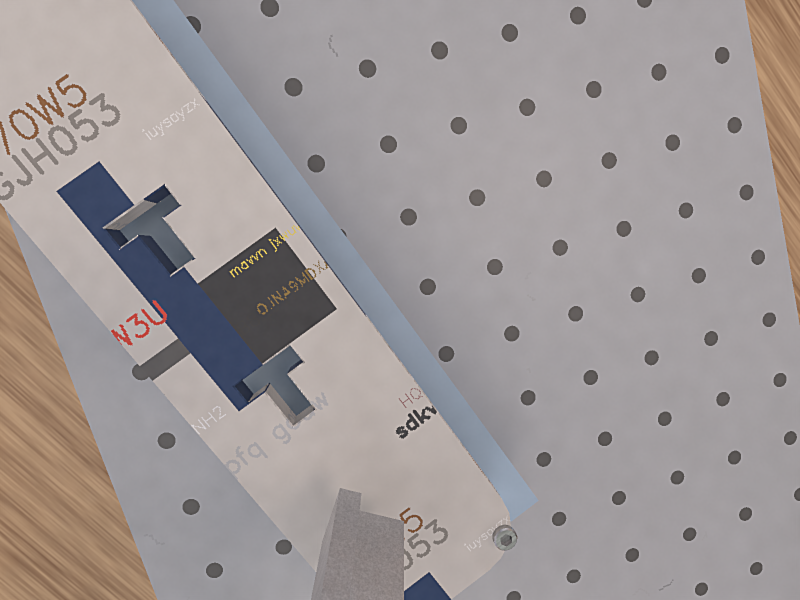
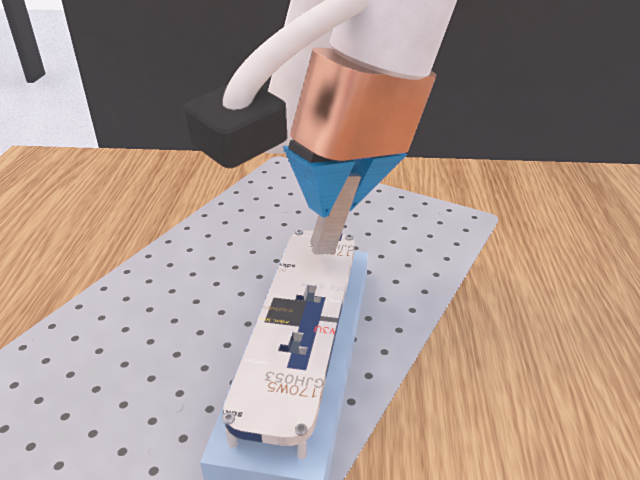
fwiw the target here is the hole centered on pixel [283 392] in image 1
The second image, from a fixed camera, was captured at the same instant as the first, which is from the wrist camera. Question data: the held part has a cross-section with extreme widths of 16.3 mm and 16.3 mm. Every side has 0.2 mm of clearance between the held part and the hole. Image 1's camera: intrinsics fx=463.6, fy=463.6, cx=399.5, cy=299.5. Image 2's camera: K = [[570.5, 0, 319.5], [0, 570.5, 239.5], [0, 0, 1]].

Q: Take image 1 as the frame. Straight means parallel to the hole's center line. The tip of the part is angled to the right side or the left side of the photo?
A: It is angled to the right side.

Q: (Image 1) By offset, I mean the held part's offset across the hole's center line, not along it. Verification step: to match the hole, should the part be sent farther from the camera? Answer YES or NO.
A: NO

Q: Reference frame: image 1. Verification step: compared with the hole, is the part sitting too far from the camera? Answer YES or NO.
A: YES

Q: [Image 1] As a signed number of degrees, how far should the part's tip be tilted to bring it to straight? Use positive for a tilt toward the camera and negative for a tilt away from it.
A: -16°

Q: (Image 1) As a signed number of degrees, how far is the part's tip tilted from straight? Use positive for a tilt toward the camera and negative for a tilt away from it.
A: +16°

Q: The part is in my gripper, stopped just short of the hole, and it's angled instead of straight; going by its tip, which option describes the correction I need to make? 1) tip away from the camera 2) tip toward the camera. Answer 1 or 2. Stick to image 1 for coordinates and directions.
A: 1

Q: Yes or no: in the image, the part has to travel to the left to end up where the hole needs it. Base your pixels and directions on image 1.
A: Yes

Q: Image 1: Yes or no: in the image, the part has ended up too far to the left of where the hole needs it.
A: No

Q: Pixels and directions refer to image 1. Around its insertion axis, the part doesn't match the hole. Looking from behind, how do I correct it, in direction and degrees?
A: Clockwise by 38°

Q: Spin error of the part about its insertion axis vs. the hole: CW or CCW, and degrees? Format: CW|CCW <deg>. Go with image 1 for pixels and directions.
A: CCW 38

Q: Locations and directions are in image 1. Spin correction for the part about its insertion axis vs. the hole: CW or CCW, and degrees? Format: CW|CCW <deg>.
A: CW 38
